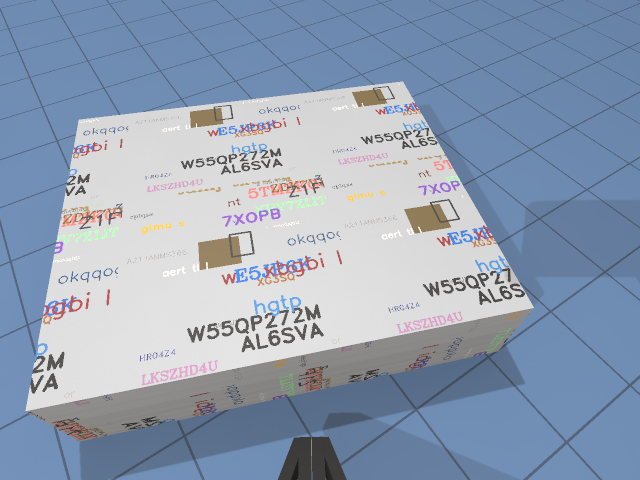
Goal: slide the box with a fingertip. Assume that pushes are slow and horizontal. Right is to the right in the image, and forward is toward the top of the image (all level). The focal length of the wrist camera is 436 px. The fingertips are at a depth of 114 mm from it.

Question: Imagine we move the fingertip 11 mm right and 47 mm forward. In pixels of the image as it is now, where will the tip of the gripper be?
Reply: [347, 288]

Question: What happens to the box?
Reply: It slides, and turns counterclockwise by about 15° (seen from above).

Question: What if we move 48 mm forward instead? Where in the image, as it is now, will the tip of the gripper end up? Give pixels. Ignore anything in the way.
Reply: [313, 286]
